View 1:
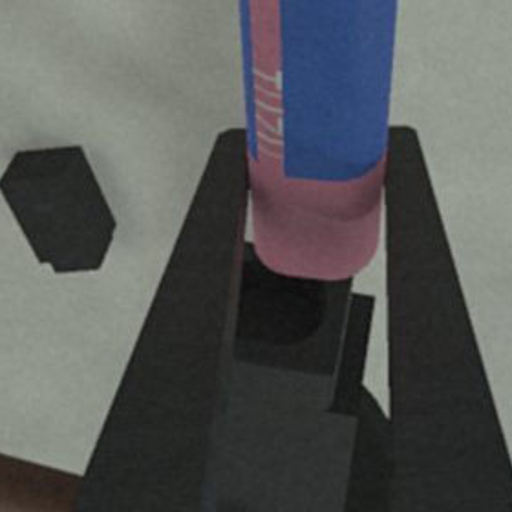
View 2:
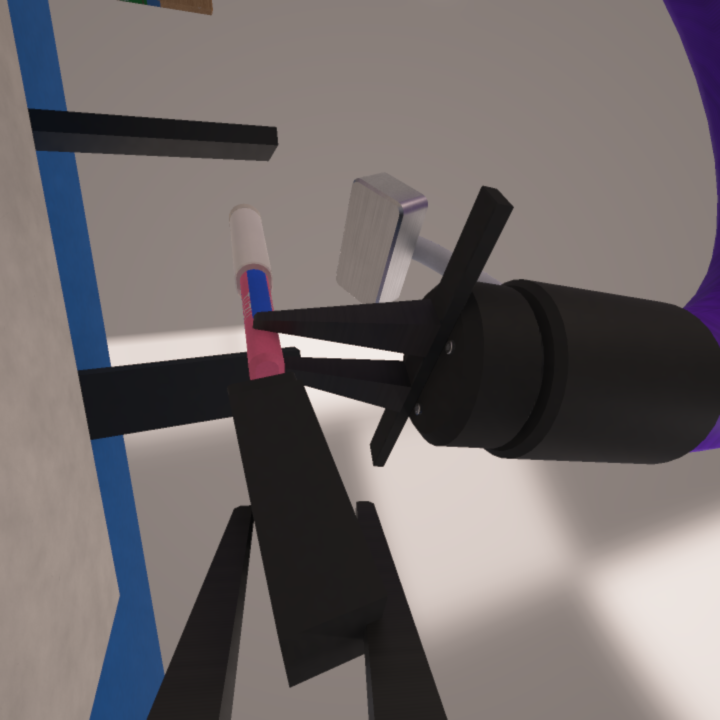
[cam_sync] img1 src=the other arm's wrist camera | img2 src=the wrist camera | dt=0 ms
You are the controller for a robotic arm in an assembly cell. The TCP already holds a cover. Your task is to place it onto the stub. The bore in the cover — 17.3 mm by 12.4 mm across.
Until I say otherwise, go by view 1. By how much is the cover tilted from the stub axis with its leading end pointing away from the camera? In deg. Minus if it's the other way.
5

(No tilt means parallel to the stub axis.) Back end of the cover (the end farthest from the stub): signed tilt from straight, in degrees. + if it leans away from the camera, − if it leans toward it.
-5°

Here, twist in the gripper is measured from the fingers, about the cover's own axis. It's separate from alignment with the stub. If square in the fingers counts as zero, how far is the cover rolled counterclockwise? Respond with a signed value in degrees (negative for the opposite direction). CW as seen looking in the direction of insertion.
0

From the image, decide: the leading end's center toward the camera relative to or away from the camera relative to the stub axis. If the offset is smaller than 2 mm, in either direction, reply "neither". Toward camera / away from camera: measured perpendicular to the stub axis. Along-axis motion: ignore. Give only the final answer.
Away

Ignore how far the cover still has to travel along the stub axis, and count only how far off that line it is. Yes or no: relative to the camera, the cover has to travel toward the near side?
Yes

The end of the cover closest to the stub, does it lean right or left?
It leans right.

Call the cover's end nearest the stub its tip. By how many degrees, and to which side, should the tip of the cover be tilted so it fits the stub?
4° to the left

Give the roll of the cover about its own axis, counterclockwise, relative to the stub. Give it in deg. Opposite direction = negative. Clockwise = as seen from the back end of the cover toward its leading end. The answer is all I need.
2

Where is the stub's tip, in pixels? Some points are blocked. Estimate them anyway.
x=317, y=242

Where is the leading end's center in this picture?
x=270, y=300

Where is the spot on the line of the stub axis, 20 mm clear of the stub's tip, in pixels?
x=316, y=323

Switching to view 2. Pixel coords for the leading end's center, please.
x=265, y=405

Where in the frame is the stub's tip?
x=267, y=374

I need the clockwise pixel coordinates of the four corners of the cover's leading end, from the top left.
x=226, y=384, x=294, y=370, x=297, y=424, x=238, y=439

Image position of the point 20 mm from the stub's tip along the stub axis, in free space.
x=274, y=421

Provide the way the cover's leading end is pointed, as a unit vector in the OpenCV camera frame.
[-0.36, -0.63, 0.69]

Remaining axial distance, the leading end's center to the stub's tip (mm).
19.7 mm

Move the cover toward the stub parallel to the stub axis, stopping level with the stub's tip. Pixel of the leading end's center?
x=259, y=359

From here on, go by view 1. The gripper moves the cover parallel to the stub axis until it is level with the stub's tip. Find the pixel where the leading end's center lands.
x=266, y=219

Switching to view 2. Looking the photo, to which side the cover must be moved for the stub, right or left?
Right
